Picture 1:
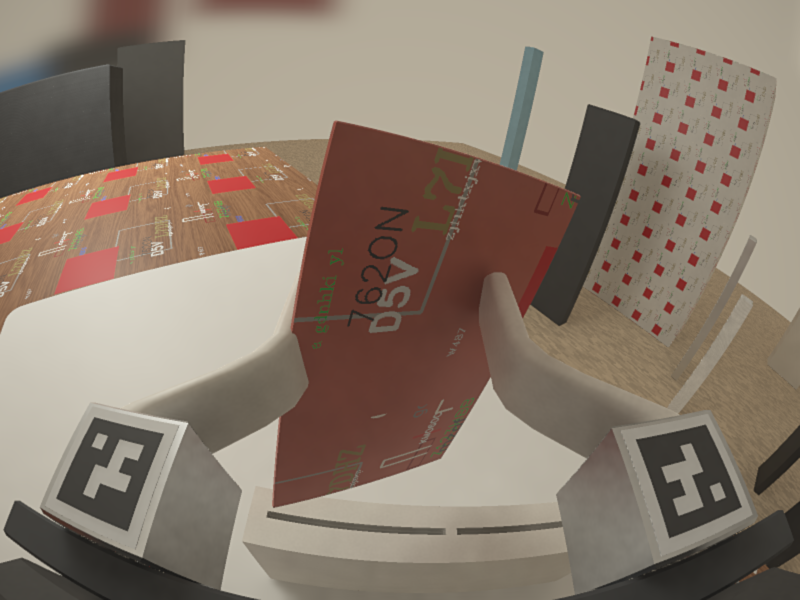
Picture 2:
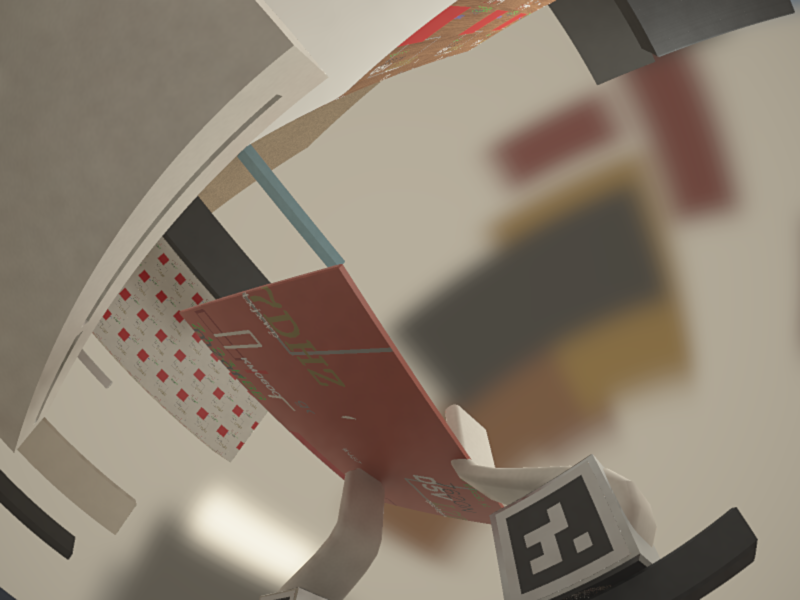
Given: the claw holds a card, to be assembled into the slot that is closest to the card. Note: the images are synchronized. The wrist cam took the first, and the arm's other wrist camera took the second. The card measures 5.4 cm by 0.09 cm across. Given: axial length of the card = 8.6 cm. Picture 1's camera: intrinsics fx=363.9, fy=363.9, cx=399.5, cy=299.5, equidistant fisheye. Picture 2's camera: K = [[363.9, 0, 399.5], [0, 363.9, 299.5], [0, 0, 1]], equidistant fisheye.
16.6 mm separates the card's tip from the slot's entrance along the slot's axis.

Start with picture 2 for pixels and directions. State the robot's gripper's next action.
Swing the card's tail end 4 degrees up in the image and 9 degrees closer to the camera, pivoting on its leading end. Turn it 30 degrees clockwise, as seen from its tail end. Move the card 0.0036 m down in the image and 0.0070 m closer to the camera. Then slide it straight in.

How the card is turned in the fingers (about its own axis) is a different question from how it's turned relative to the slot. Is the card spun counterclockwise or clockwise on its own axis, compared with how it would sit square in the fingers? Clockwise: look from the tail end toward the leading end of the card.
counterclockwise
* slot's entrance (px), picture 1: (356, 527)
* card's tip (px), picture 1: (365, 483)
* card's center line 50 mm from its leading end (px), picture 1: (424, 347)
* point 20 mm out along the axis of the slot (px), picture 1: (360, 502)
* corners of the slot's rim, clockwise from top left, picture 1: (267, 510), (445, 527), (446, 534), (266, 517)
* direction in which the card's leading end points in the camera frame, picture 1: [-0.29, 0.84, 0.47]
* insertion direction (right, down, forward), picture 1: [-0.14, 0.82, 0.55]
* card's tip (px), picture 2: (231, 295)
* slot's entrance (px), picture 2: (148, 231)
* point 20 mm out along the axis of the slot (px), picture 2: (232, 329)
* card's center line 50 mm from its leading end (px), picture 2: (373, 457)
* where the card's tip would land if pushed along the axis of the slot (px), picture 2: (170, 223)
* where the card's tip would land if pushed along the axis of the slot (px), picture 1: (361, 505)

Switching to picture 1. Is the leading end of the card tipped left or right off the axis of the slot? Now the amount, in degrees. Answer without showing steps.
left, 8 degrees

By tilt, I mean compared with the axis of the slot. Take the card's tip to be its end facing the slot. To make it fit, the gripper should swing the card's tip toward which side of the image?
Right
